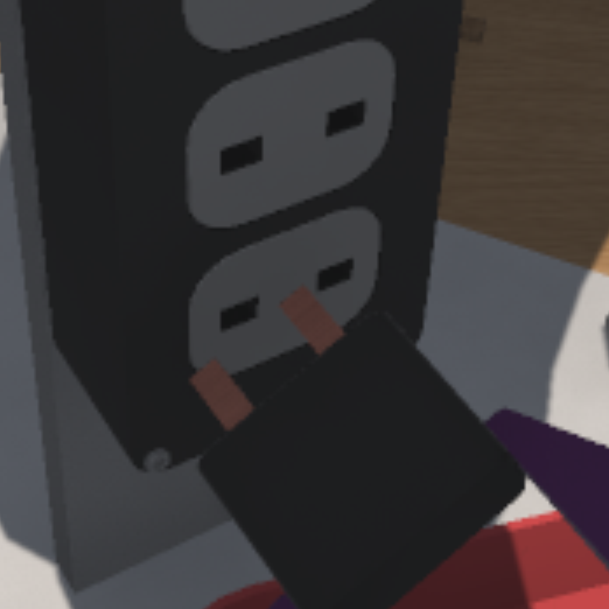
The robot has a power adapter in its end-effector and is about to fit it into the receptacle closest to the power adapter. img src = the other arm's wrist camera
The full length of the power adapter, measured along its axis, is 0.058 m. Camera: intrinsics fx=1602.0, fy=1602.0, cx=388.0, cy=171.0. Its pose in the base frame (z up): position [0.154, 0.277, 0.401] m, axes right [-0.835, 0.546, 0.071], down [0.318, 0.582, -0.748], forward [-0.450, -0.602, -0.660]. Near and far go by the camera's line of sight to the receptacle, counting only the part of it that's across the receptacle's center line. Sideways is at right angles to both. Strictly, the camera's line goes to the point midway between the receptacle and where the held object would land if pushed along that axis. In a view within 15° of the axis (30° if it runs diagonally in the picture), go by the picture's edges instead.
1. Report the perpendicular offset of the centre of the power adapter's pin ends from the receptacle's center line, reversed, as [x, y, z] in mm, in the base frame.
[-11.8, 0.0, 0.3]
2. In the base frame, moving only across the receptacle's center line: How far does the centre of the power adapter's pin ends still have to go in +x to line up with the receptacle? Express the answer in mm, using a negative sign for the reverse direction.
-12
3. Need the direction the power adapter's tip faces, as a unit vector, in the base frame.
[0.03, -1.00, 0.02]
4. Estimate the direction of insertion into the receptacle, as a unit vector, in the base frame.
[0.00, -1.00, 0.00]
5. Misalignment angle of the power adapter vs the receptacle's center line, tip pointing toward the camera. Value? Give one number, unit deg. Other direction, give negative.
+2
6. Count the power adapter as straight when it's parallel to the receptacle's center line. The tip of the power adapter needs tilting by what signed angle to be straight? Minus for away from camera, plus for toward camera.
-2°
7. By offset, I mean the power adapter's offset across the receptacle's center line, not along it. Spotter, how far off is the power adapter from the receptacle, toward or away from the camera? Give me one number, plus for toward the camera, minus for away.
+5 mm
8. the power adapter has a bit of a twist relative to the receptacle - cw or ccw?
ccw
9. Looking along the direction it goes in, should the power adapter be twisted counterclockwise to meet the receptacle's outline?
No.
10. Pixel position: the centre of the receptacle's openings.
(287,294)
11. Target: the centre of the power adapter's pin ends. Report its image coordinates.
(249,334)
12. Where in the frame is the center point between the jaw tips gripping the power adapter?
(390,511)
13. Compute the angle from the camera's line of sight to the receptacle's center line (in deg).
54°
